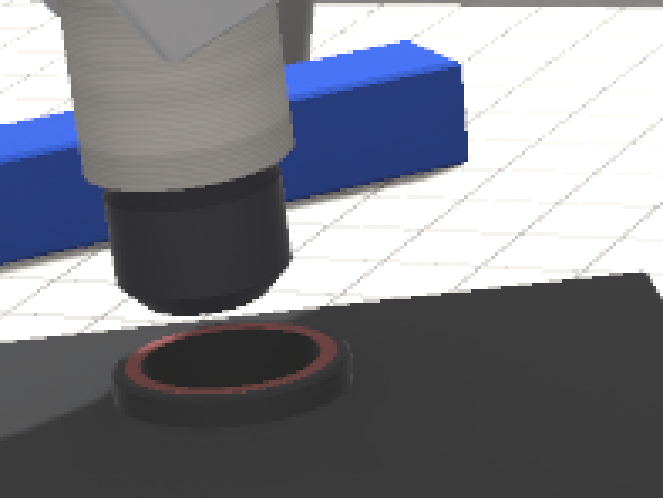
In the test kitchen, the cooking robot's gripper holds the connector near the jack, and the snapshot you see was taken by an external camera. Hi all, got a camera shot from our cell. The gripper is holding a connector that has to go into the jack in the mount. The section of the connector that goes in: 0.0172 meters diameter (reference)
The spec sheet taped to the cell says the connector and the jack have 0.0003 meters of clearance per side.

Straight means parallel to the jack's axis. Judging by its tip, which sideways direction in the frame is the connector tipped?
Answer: Right
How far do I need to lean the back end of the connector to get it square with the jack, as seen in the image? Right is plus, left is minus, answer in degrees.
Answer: 2°
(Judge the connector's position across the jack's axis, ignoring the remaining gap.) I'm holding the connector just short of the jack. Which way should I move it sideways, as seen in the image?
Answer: Right.
